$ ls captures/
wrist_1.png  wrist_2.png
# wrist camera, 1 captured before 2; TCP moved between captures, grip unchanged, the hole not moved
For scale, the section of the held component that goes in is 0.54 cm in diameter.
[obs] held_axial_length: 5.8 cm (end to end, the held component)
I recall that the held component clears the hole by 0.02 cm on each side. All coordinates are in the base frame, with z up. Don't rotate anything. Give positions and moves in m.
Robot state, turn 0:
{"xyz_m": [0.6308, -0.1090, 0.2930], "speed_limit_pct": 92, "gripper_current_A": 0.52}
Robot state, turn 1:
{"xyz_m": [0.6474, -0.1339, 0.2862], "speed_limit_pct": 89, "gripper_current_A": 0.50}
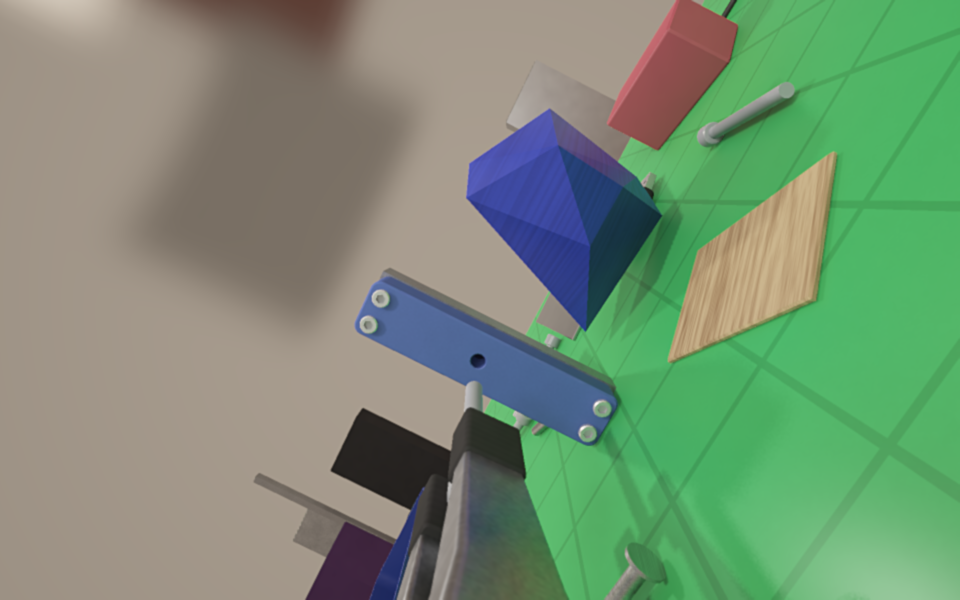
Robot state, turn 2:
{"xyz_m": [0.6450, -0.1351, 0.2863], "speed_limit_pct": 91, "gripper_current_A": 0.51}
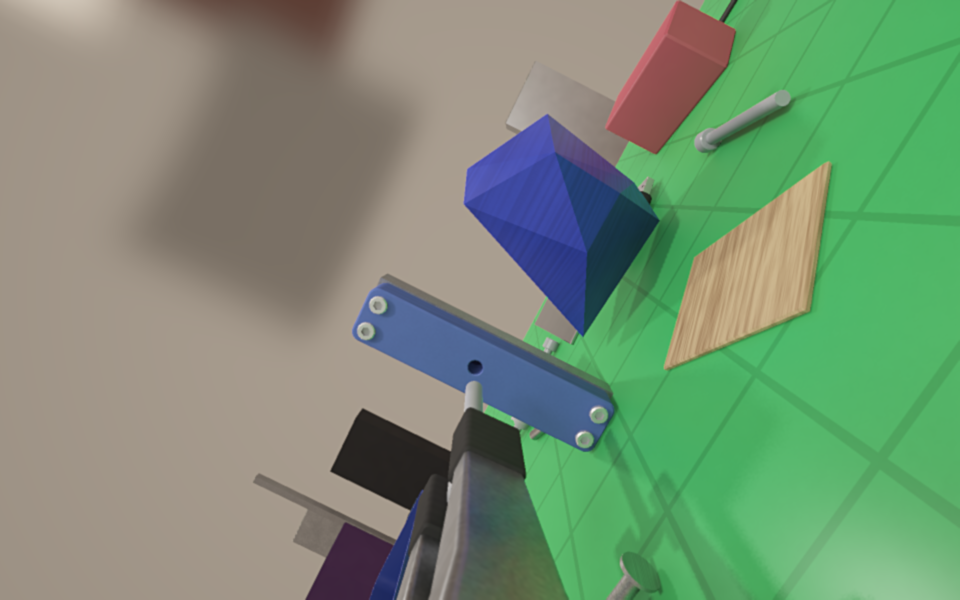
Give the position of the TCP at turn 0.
[0.6308, -0.1090, 0.2930]
